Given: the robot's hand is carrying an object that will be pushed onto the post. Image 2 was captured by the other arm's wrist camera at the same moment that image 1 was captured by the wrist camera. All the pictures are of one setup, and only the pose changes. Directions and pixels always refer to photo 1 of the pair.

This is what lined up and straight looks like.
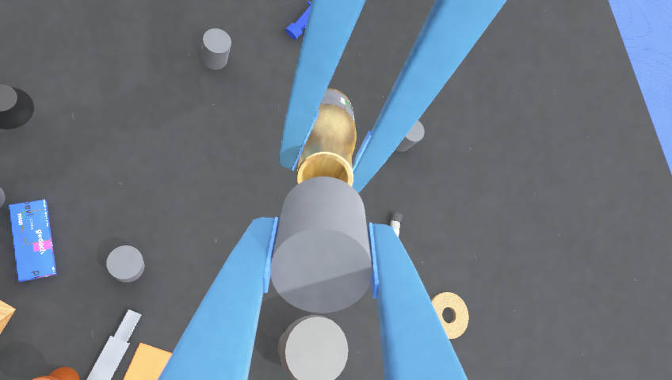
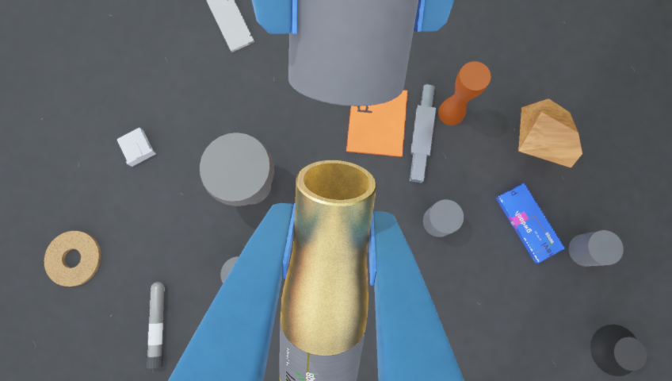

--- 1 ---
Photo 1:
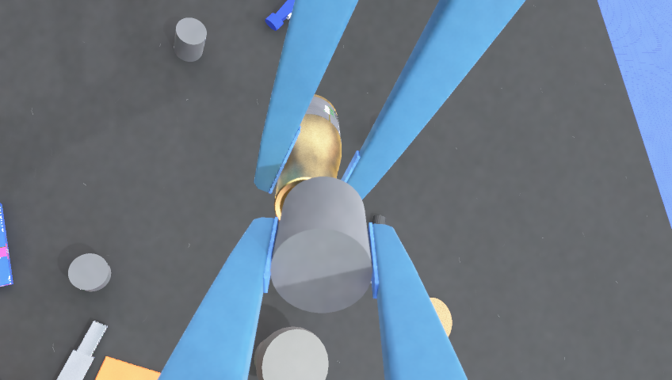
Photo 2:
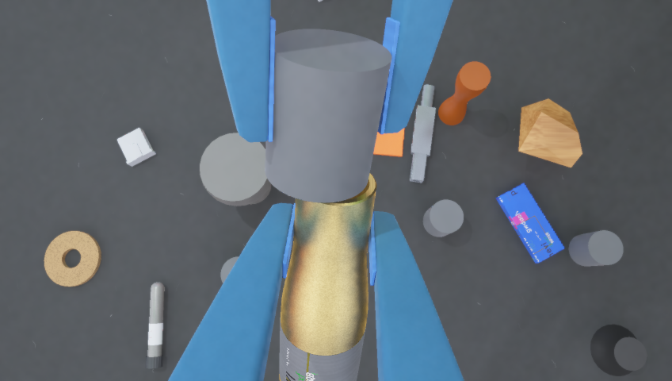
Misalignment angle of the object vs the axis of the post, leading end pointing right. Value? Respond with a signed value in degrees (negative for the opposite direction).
1.9

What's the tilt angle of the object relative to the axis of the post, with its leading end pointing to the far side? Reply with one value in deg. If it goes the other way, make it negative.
1.6

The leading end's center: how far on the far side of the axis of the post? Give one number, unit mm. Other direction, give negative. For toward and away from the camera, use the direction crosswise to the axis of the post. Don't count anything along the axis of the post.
0.6

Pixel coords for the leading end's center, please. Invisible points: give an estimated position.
(323, 213)

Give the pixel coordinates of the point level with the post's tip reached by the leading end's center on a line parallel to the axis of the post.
(323, 208)
